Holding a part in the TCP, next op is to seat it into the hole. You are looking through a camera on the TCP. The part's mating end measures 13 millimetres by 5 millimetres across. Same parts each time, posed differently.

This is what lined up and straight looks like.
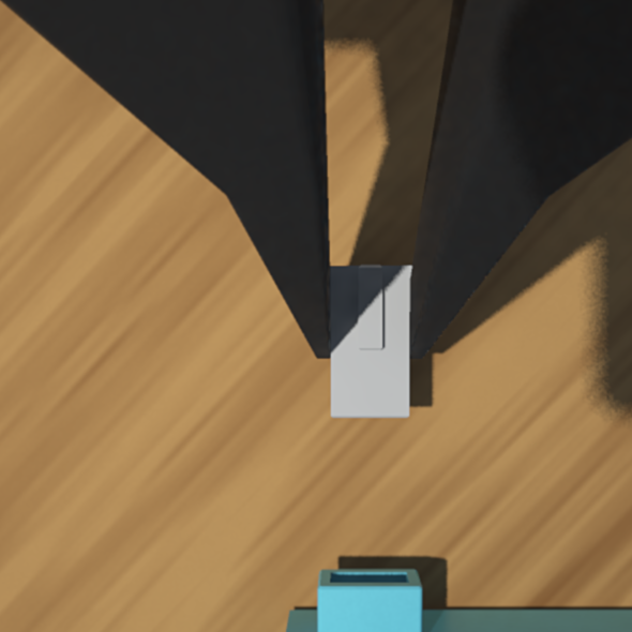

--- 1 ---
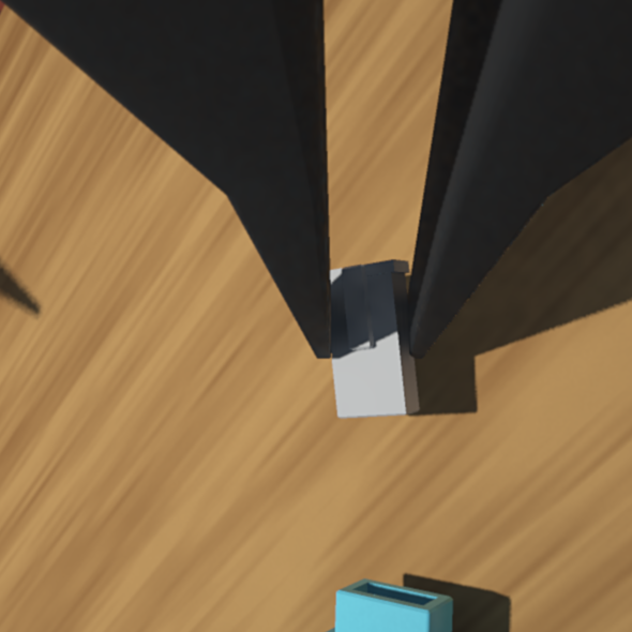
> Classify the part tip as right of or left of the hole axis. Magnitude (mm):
left, 3.6 mm
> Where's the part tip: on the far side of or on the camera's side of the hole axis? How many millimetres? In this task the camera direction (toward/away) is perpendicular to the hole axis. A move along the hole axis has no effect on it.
far side, 2.0 mm
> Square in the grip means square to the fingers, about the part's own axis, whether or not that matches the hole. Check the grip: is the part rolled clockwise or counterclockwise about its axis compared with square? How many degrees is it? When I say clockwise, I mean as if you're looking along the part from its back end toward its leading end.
clockwise, 31.8°

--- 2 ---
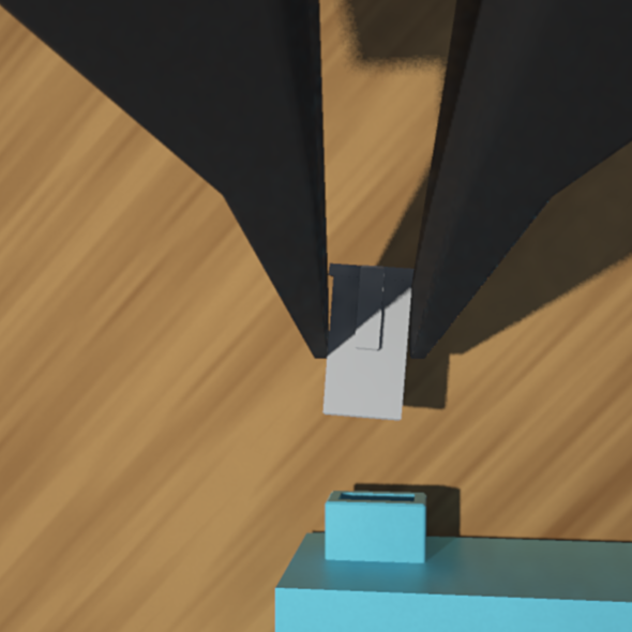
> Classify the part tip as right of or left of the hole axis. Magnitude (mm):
left, 2.5 mm
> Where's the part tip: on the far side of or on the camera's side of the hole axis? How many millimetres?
camera's side, 5.2 mm
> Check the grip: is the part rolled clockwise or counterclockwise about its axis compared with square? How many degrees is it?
clockwise, 4.9°

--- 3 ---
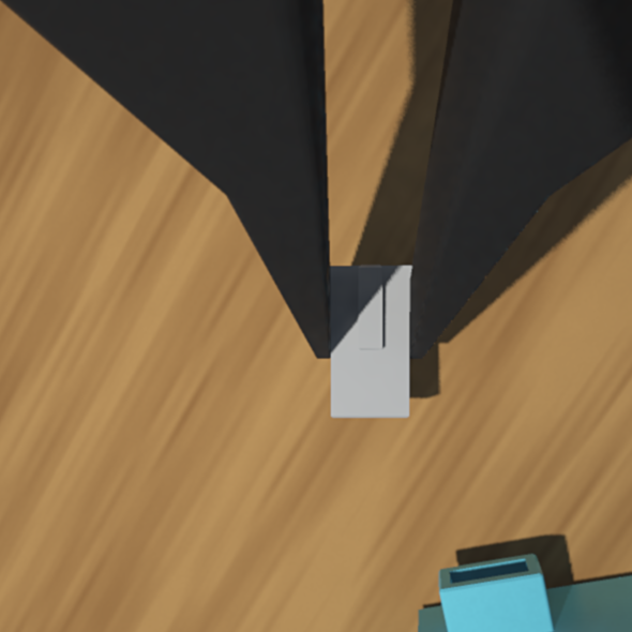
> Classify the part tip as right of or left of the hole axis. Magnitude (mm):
left, 14.2 mm
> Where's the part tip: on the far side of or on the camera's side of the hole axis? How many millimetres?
far side, 0.3 mm
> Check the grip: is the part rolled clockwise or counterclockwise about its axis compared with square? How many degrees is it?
0.0°

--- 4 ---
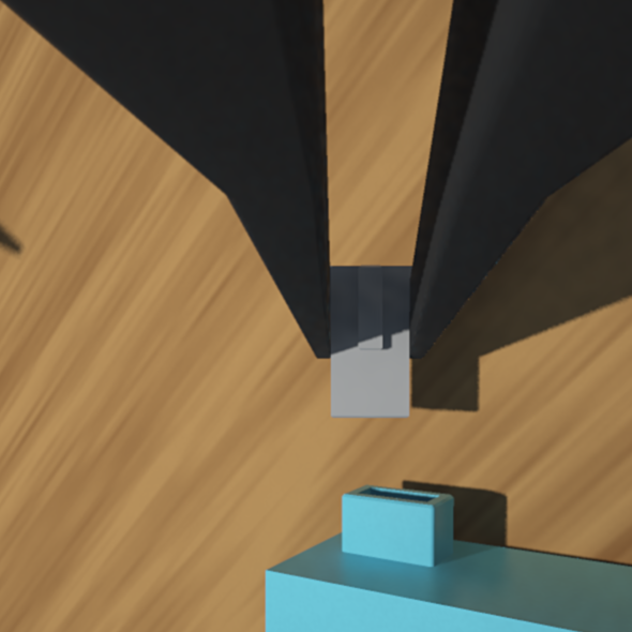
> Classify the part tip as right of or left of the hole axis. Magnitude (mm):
left, 4.9 mm
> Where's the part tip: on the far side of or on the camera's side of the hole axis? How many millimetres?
camera's side, 2.6 mm
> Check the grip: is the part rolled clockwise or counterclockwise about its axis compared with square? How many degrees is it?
0.0°

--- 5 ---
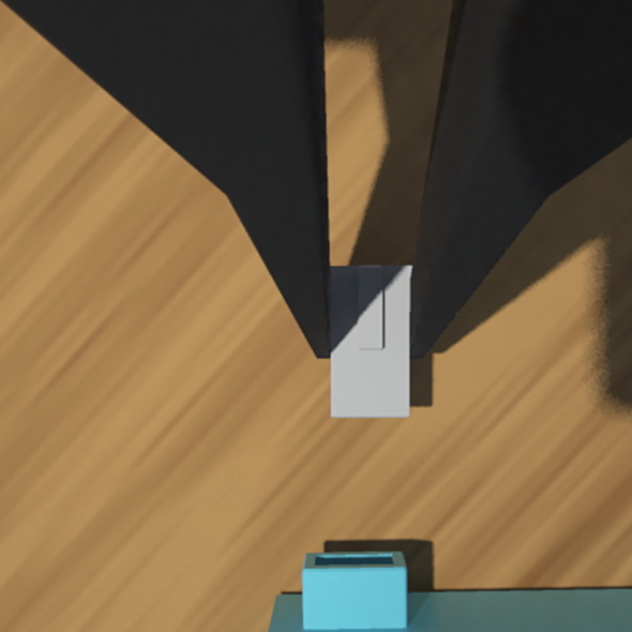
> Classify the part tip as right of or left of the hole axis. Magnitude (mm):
right, 3.0 mm
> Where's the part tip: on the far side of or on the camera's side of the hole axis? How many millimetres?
far side, 0.2 mm
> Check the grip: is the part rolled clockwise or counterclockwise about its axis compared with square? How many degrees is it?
0.0°

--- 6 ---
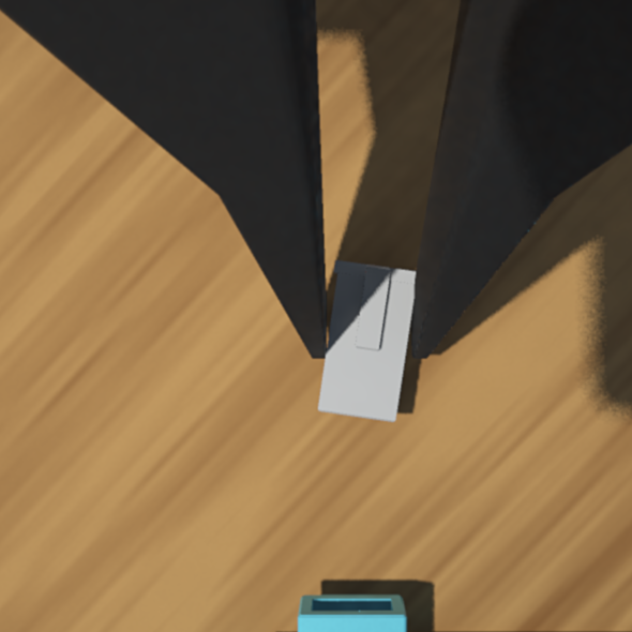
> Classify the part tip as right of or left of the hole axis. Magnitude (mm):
right, 0.7 mm
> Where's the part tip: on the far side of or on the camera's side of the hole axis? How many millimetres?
far side, 4.9 mm
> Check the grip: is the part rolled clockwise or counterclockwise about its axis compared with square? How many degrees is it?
0.0°

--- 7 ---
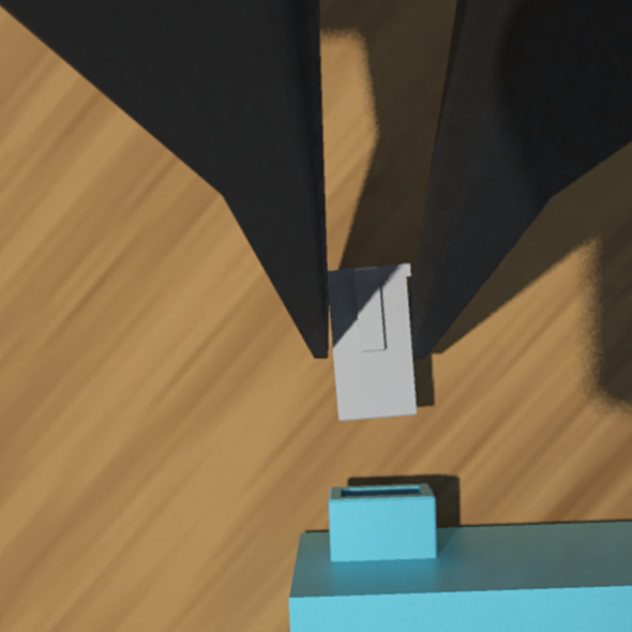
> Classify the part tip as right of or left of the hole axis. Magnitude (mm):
left, 0.2 mm
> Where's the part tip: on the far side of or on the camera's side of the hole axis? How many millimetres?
far side, 3.3 mm
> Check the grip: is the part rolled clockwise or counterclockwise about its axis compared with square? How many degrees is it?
counterclockwise, 0.1°
